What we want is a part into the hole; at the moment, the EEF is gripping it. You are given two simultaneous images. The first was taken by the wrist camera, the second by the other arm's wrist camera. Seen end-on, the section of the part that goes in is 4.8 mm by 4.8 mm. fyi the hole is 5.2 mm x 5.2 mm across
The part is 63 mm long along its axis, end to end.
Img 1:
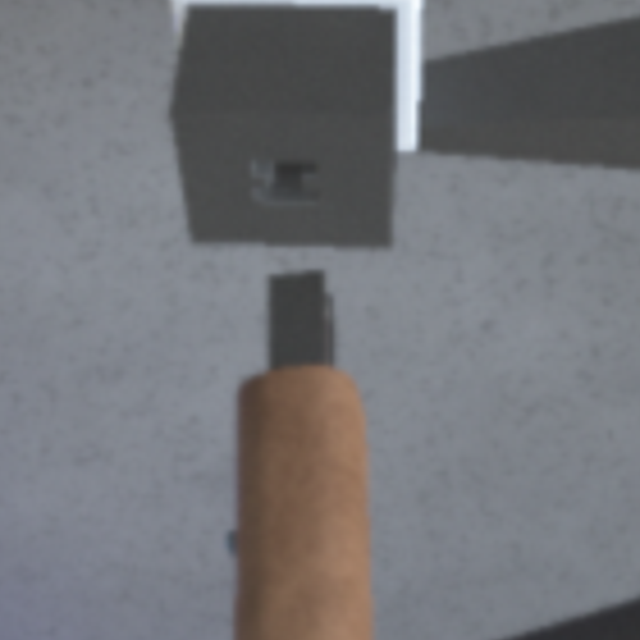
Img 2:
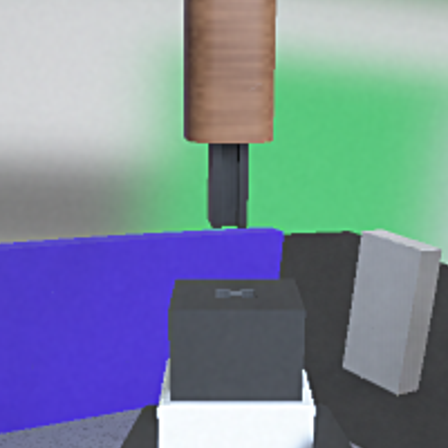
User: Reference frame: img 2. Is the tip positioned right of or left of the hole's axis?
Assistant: Left

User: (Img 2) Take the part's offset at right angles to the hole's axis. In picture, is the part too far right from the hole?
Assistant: No

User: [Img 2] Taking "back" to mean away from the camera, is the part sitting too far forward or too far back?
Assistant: too far forward

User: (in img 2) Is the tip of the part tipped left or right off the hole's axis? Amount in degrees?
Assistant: Left, 1°

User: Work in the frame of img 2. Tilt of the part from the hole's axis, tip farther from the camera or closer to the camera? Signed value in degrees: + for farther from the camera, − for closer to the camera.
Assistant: 5

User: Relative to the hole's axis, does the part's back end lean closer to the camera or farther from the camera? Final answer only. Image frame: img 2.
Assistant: Closer

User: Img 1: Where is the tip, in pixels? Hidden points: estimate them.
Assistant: (300, 288)

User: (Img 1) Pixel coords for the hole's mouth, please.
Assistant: (285, 182)

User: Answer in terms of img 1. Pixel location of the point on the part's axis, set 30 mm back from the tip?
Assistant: (304, 615)

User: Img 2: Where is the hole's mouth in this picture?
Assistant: (235, 293)

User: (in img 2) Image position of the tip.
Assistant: (227, 224)

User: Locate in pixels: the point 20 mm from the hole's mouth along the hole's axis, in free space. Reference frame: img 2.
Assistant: (236, 151)

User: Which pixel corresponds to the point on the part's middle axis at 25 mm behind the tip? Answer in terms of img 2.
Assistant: (229, 38)

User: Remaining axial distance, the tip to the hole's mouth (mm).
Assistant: 10.2 mm

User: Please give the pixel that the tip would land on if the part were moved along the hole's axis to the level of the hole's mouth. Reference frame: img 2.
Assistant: (227, 297)

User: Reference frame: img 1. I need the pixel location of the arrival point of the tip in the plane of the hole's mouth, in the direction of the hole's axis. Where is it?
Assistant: (310, 192)
